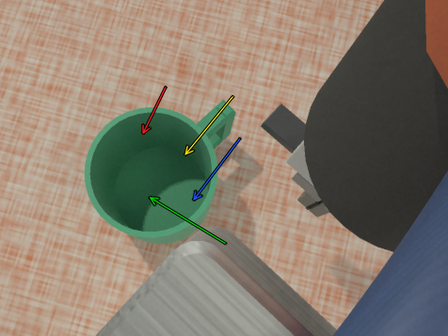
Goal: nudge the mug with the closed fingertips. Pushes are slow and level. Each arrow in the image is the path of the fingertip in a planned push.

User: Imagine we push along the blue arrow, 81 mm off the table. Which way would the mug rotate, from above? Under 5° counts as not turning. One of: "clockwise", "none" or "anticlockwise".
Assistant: clockwise
